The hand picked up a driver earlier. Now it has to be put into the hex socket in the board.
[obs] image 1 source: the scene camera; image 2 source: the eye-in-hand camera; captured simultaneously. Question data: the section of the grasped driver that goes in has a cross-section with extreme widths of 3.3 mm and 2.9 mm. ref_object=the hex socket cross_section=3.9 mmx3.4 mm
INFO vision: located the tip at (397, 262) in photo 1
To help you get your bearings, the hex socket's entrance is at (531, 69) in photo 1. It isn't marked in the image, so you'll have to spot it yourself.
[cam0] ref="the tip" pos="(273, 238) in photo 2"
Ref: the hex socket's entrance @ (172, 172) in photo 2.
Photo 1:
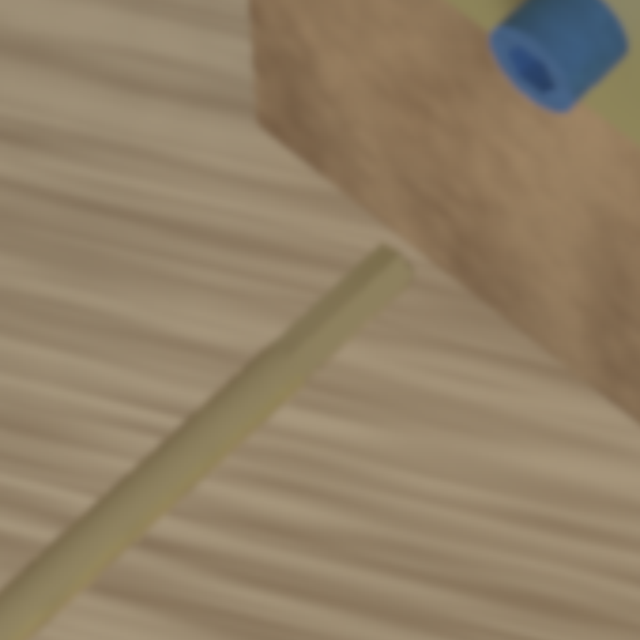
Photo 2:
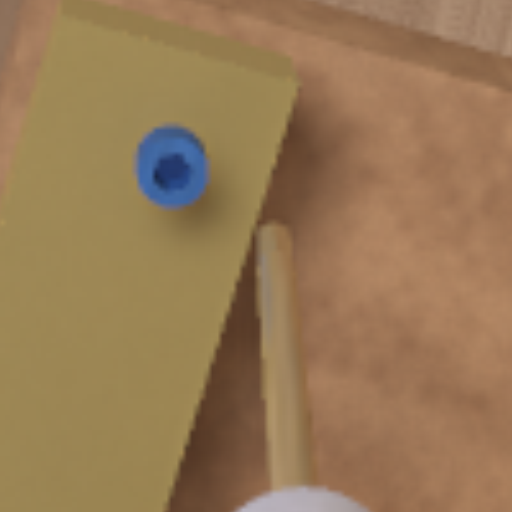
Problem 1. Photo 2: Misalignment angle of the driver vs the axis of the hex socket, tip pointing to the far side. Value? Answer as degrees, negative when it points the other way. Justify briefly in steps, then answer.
If it were straight, the driver would be seen about 16° from end-on
It's seen about 15° from end-on
Its back end leans 16 - 15 = 1° to the near side, so its tip points to the far side
Answer: 1
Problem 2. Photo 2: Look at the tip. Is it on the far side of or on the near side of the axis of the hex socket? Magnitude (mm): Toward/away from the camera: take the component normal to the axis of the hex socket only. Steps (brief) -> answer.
Photo 2: tip at (273, 238), hex socket at (172, 172)
Photo 1: tip at (397, 262), hex socket at (531, 69)
Let g be the gap along the axis, d the offset away from photo 2's camera, and s the offset to the right in photo 2
s ≈ 7.8 mm
In photo 2 it looks 7.0 mm out along the axis: 0.25 g + 0.97 d - 0.05 s = 7.0
In photo 1 it looks 13.8 mm out along the axis: 0.91 g + 0.32 d + 0.27 s = 13.8
Solving: g = 11.2 mm, d = 4.7 mm
Answer: Far side, 4.7 mm
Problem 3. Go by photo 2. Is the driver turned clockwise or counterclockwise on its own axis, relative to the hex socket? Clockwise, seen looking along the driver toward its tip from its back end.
Counterclockwise
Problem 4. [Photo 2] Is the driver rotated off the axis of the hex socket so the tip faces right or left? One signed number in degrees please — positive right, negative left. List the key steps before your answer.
Tip at (273, 238)
50 mm back along its center line: (288, 419)
If it were straight, that would be at (320, 426)
The difference has a component of 29.5 px left
At about 13.79 px/mm, that's 29.5 / 13.79 = 2.1 mm
Its back end leans asin(2.1 / 50) = 2° that way, so its tip points right
Answer: 2
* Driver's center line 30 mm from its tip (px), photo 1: (47, 584)
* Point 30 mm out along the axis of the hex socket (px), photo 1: (181, 403)
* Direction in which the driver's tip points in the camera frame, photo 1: [0.69, -0.63, 0.35]
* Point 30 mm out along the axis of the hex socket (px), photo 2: (185, 264)
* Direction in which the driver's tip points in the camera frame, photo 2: [0.00, -0.18, 0.98]
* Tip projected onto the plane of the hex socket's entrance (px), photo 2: (265, 205)
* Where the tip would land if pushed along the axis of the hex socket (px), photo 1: (520, 144)
